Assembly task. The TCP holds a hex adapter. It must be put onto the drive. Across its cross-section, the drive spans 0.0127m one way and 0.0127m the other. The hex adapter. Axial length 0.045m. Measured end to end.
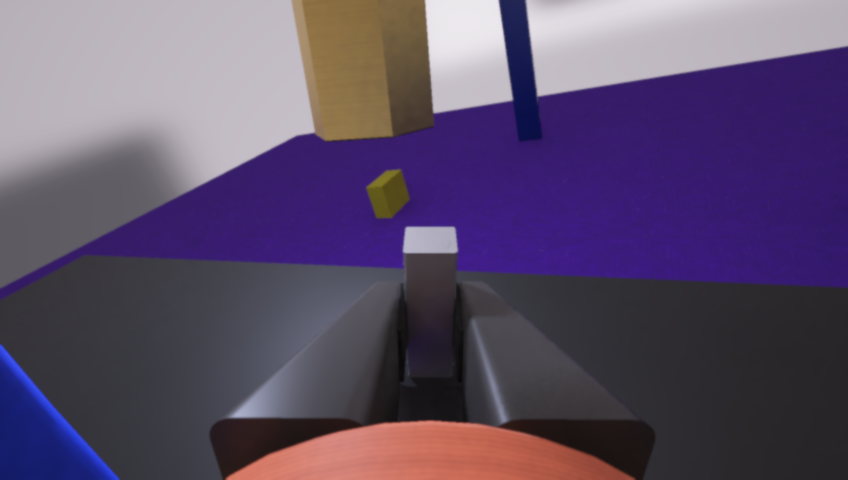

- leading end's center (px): [373, 131]
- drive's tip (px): [430, 239]
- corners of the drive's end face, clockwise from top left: [405, 226], [454, 226], [457, 252], [402, 252]
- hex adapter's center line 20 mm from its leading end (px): [360, 25]
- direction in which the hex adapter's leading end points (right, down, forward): [0.08, 0.92, 0.38]
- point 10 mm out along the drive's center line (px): [430, 201]
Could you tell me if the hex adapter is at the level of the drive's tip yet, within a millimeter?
no
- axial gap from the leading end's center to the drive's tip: 26.7 mm
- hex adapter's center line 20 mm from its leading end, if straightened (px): [365, 24]
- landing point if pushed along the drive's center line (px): [381, 240]
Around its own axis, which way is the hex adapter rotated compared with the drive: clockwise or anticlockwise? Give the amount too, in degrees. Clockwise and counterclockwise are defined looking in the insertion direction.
clockwise, 6 degrees
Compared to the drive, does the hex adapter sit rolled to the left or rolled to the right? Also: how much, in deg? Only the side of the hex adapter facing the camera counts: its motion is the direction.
left, 6 degrees
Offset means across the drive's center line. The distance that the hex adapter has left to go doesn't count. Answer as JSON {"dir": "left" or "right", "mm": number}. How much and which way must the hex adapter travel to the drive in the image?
{"dir": "right", "mm": 12.0}
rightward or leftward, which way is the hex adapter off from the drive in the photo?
leftward
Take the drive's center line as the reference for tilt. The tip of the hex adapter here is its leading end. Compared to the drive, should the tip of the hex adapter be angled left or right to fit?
Left.
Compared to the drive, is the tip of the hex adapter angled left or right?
Right.
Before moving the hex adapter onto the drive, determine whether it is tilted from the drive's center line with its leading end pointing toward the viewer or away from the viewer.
toward
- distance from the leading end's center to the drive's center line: 12.0 mm
